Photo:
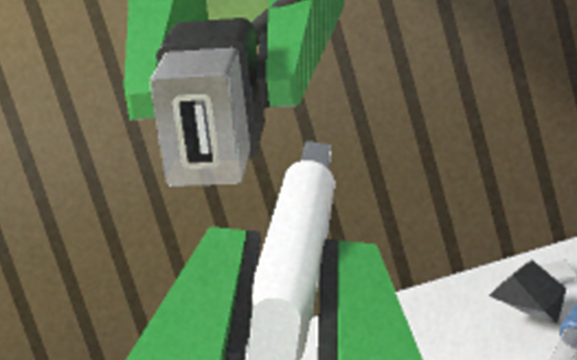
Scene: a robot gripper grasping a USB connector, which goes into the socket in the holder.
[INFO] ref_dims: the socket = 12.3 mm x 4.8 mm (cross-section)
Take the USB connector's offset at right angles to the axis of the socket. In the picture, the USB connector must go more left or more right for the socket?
More left
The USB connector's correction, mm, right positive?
-22.1 mm
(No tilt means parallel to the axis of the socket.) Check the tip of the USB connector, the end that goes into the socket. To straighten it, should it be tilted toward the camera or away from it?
Away from it
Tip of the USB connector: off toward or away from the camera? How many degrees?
Toward, 2°
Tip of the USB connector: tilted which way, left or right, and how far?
3° to the right
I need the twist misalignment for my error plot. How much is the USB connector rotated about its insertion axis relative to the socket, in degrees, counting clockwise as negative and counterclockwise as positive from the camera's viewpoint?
-12°
